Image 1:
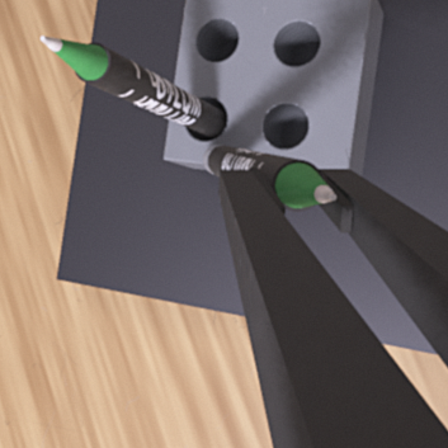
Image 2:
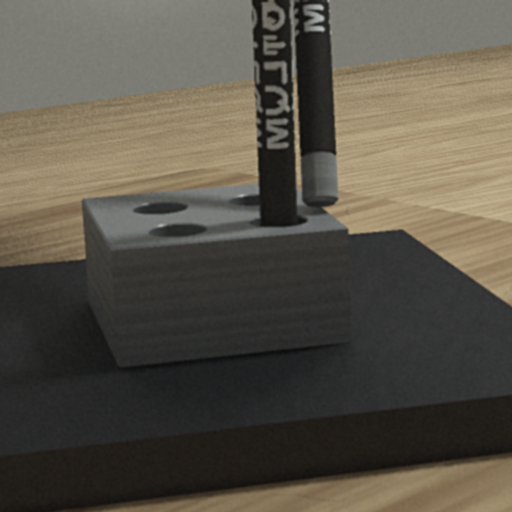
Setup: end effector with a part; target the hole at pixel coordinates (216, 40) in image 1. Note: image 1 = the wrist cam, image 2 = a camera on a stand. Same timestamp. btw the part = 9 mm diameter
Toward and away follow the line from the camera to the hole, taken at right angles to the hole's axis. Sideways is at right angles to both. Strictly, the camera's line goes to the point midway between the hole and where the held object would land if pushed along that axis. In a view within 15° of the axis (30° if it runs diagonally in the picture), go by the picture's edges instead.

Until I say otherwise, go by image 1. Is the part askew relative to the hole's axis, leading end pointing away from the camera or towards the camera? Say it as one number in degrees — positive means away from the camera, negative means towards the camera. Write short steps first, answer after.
Leading end at (217, 159)
50 mm back along its center line: (245, 168)
If it were straight, that would be at (155, 136)
The difference has a component of 86.3 px towards the camera
At about 3.92 px/mm, that's 86.3 / 3.92 = 22.0 mm
Its back end leans asin(22.0 / 50) = 26° that way, so its leading end points away from the camera
So: 26

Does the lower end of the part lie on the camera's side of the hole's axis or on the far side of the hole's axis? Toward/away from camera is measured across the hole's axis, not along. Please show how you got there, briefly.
Image 1: leading end at (217, 159), hole at (216, 40)
Image 2: leading end at (320, 204), hole at (177, 229)
Let g be the gap along the axis, d the offset away from image 1's camera, and s the offset downward in image 1
s ≈ 30.8 mm
In image 1 it looks -22.6 mm out along the axis: 0.39 g + 0.91 d - 0.15 s = -22.6
In image 2 it looks 4.4 mm out along the axis: 0.97 g - 0.22 d - 0.06 s = 4.4
Solving: g = 1.8 mm, d = -20.5 mm
So: Camera's side
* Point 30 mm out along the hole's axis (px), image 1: (183, 13)
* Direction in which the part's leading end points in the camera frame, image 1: [0.00, -0.06, 1.00]
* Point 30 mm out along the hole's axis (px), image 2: (170, 102)
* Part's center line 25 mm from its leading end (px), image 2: (315, 105)
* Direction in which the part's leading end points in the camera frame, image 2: [0.04, 0.98, -0.17]
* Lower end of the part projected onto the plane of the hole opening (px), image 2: (320, 210)
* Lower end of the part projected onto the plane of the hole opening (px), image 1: (218, 159)
